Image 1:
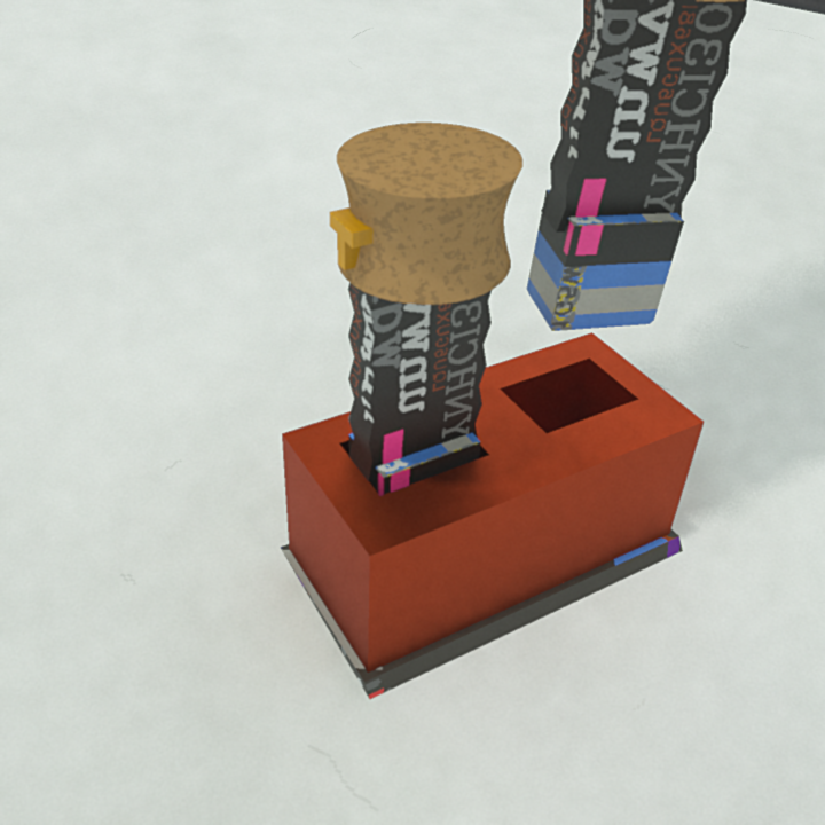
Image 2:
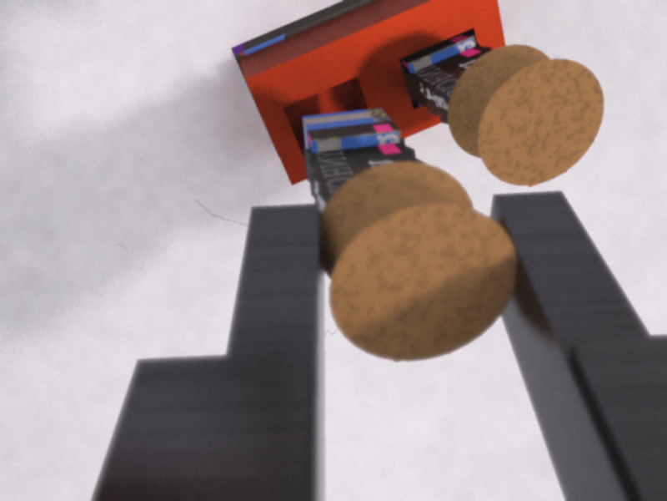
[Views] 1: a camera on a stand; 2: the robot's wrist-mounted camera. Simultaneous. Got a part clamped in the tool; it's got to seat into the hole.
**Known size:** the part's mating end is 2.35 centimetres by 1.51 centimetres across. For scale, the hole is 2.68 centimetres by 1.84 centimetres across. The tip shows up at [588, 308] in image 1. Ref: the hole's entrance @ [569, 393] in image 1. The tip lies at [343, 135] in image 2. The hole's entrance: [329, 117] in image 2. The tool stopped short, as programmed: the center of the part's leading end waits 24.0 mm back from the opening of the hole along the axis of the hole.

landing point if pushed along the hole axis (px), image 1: [571, 396]
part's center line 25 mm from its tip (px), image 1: [614, 203]
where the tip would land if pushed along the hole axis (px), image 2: [328, 114]
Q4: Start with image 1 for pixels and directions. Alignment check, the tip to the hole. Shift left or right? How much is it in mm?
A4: 0.7 mm left
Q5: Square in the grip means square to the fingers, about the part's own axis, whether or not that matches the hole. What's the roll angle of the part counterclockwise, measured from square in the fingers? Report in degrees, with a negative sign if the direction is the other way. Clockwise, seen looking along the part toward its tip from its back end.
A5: 1
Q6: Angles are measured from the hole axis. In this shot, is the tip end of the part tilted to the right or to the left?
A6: It's tilted to the left.
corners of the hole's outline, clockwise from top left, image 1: [499, 388], [589, 357], [639, 399], [546, 433]
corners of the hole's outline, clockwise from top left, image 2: [283, 107], [357, 76], [374, 126], [303, 156]
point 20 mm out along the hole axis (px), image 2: [341, 135]
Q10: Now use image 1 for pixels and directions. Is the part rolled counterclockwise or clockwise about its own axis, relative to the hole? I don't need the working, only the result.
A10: clockwise
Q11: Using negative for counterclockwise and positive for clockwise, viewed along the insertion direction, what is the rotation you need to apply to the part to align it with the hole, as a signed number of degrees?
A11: -16°
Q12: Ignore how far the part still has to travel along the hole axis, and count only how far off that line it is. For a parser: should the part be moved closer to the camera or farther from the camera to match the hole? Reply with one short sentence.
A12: It should be moved farther from the camera.
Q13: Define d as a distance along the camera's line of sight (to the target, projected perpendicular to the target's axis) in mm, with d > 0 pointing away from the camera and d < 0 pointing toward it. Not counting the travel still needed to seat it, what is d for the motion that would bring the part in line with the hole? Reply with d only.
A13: 0.8
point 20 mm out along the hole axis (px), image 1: [582, 321]
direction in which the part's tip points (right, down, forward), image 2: [-0.14, -0.47, 0.87]
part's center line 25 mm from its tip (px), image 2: [357, 163]
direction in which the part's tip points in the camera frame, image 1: [-0.09, 0.77, 0.63]
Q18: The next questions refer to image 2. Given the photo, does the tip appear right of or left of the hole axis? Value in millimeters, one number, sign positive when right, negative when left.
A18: -0.3
